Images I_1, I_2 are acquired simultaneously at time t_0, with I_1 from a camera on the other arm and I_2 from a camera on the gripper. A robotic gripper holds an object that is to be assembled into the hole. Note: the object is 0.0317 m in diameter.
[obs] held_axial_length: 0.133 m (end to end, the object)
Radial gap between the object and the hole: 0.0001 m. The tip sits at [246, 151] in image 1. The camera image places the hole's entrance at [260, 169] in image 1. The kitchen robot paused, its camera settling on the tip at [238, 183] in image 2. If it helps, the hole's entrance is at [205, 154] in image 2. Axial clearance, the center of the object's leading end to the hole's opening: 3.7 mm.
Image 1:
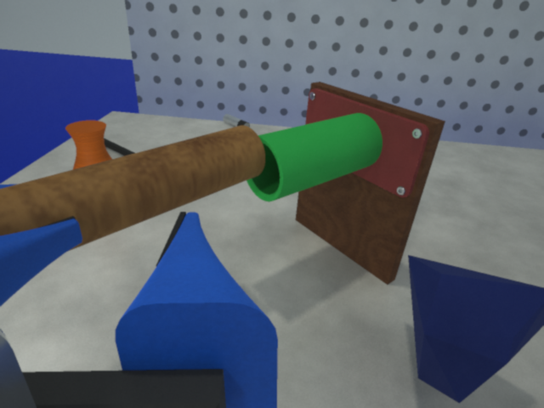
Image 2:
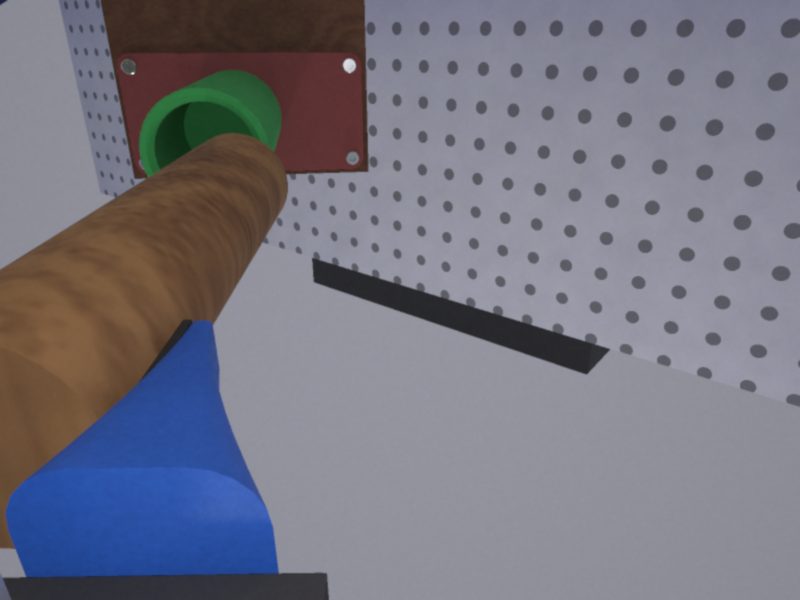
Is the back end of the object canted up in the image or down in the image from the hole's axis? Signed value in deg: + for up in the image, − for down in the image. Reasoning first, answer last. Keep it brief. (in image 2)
Tip at [238, 183]
50 mm back along its center line: [191, 232]
If it were straight, that would be at [217, 230]
The difference has a component of 1.2 px down in the image
At about 3.93 px/mm, that's 1.2 / 3.93 = 0.3 mm
Its back end leans asin(0.3 / 50) = 0° that way
Answer: 0

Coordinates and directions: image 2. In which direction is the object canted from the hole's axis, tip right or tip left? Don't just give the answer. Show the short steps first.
Tip at [238, 183]
50 mm back along its center line: [191, 232]
If it were straight, that would be at [217, 230]
The difference has a component of 26.6 px left
At about 4.2 px/mm, that's 26.6 / 4.2 = 6.3 mm
Its back end leans asin(6.3 / 50) = 7° that way, so its tip points right
Answer: Right

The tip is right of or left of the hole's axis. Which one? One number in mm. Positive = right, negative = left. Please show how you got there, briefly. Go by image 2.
Tip at [238, 183], hole at [205, 154]
Gap along the axis ≈ 3.7 mm
Pushed straight in, it lands at [239, 180]
Its miss has a component of 30.7 px right
Scale that way ≈ 3.18 px/mm
Offset = 30.7 / 3.18 = 9.7 mm
Answer: 9.7

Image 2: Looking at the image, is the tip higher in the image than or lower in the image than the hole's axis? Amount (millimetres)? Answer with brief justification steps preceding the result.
Tip at [238, 183], hole at [205, 154]
Gap along the axis ≈ 3.7 mm
Pushed straight in, it lands at [239, 180]
Its miss has a component of 27.6 px down in the image
Scale that way ≈ 3.12 px/mm
Offset = 27.6 / 3.12 = 8.8 mm
Answer: Lower, 8.8 mm
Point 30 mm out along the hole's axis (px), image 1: [217, 182]
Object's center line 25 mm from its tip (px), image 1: [213, 162]
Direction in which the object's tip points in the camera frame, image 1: [0.69, -0.33, 0.64]
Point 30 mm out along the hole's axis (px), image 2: [188, 175]
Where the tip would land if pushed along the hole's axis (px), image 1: [251, 150]

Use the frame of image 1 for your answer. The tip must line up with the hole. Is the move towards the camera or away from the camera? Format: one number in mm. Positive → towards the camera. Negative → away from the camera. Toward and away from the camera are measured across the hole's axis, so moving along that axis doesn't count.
3.9

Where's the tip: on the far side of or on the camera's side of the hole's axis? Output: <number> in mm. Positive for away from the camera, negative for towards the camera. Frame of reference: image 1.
3.9
